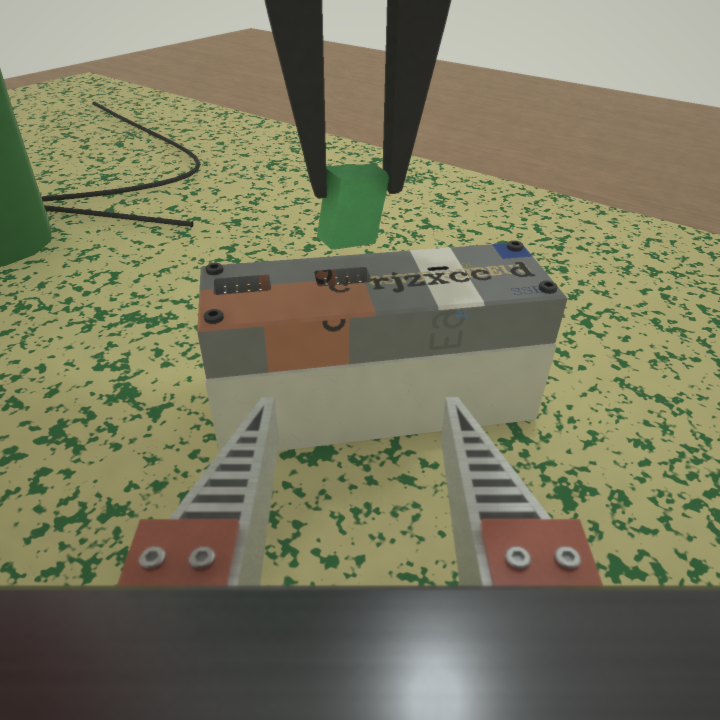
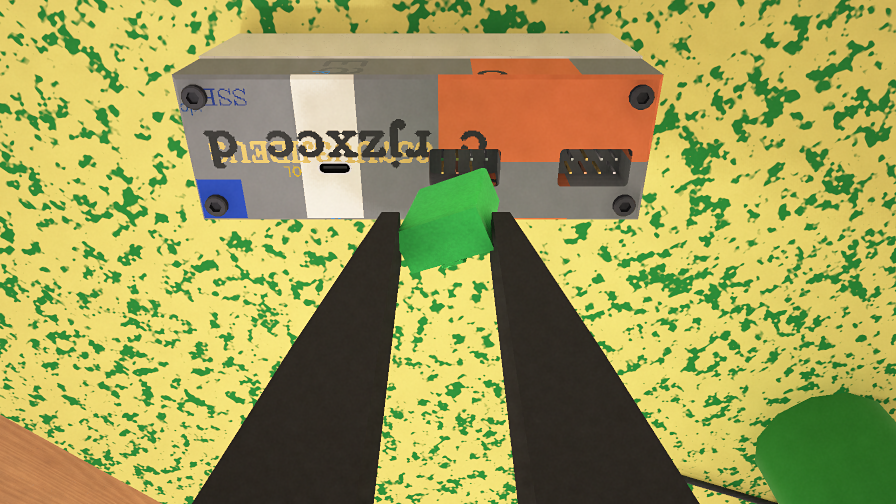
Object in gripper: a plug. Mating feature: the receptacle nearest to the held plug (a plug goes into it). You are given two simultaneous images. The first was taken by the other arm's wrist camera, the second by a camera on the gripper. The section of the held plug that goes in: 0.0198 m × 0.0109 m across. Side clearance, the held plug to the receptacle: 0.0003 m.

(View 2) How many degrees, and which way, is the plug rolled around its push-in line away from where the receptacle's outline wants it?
23° counterclockwise.

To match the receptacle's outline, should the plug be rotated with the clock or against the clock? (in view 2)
with

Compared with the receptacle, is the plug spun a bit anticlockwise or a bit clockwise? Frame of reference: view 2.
anticlockwise

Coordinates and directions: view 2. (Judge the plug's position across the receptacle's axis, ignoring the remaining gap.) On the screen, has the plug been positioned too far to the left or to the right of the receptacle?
It has been positioned too far to the left.

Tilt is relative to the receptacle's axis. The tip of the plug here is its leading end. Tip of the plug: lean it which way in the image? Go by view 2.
Left

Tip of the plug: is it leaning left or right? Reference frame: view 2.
Right.

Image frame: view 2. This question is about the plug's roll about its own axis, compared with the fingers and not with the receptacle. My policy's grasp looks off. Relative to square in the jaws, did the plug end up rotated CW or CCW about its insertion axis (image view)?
CCW

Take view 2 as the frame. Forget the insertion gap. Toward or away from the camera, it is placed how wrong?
Too far away from the camera
